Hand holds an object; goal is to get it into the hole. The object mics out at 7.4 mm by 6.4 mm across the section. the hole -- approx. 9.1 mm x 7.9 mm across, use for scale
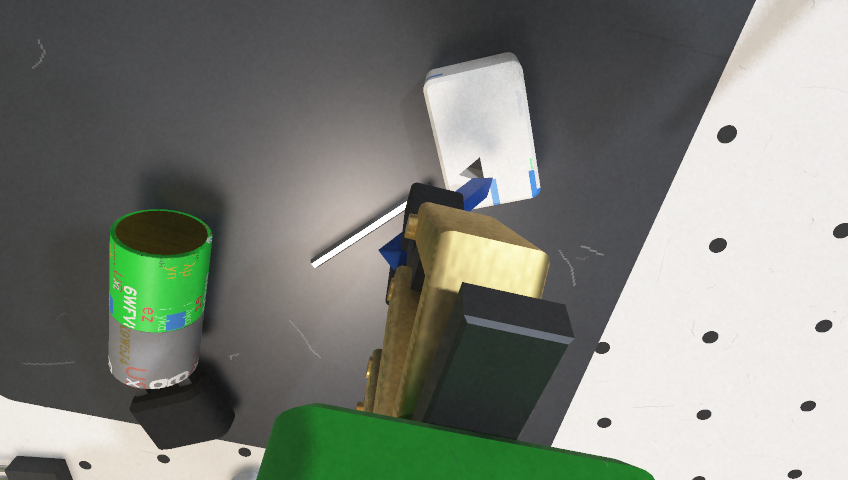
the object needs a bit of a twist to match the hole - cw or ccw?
ccw

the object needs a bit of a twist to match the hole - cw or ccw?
ccw

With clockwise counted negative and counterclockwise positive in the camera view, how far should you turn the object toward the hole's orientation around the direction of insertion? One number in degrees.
+28°

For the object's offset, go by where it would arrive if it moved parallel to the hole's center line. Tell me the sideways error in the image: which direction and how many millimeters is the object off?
Right, 3 mm

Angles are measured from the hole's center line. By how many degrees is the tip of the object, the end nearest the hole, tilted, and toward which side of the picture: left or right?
31° to the right

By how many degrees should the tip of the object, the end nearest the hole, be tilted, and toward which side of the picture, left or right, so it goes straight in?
31° to the left

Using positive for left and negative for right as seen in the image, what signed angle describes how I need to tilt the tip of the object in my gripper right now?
31°
